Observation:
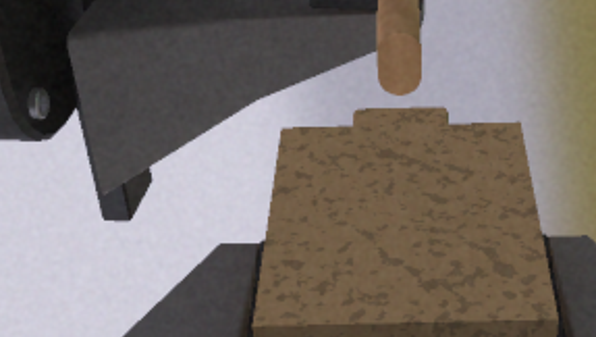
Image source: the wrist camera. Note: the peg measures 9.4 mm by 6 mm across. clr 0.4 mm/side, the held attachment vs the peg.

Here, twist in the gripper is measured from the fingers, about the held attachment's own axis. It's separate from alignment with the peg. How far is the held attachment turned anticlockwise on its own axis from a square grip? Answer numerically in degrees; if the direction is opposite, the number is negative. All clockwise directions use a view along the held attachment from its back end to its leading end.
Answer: 0
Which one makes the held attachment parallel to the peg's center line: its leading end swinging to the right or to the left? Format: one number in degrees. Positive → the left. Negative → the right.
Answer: 0
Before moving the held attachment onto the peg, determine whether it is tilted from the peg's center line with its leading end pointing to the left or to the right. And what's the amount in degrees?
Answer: 0°
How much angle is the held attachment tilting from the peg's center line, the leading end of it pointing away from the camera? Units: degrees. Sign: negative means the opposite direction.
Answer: 0
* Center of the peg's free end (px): [399, 64]
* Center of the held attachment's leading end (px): [401, 159]
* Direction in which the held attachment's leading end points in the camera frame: [-0.01, -0.62, 0.78]
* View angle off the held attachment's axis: 32°
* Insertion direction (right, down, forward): [-0.01, -0.62, 0.78]
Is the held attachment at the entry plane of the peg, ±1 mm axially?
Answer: No
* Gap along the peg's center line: 23.6 mm
